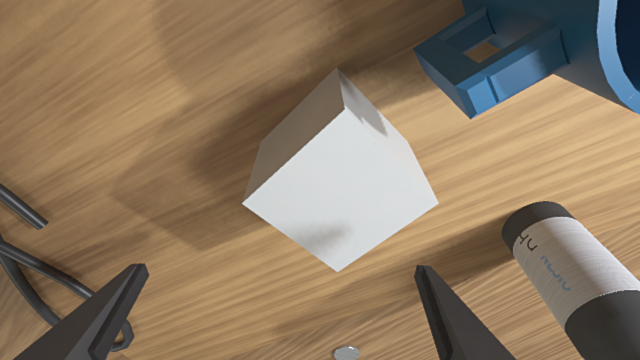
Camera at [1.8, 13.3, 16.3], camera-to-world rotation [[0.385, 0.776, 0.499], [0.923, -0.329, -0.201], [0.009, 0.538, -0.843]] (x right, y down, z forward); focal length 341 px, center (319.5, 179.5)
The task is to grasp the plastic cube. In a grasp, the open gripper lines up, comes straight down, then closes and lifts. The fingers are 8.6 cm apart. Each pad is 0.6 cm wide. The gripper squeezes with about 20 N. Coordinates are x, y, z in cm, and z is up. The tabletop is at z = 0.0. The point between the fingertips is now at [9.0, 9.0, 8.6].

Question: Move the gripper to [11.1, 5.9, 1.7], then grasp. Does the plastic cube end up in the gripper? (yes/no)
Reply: no
